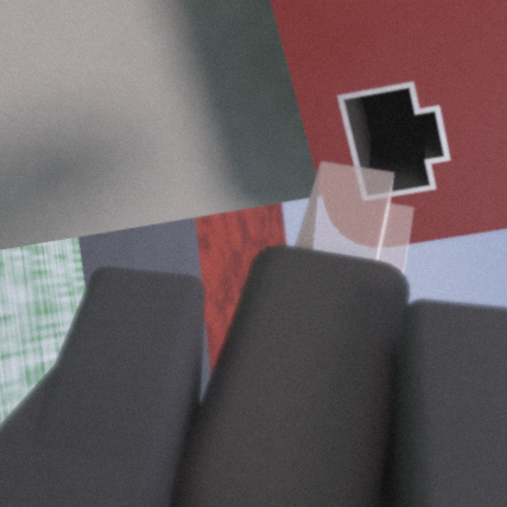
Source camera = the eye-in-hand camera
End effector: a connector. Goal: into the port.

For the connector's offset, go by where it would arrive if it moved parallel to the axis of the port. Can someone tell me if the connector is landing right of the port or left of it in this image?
It's landing left of it.
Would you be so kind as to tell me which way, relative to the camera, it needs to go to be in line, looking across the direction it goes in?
Away from the camera
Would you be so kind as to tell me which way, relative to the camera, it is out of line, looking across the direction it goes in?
Toward the camera
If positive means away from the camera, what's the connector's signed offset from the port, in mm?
-3 mm
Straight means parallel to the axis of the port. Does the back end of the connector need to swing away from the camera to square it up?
No
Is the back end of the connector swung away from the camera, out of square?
Yes
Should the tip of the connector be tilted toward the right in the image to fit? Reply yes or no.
no
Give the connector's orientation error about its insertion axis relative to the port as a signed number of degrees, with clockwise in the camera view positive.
18°
